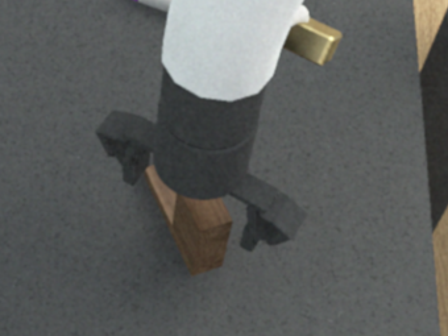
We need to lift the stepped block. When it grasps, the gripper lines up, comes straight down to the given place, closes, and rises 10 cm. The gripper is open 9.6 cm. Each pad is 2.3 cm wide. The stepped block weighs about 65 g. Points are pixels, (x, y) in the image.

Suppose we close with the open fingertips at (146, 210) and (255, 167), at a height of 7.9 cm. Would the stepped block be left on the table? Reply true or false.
true
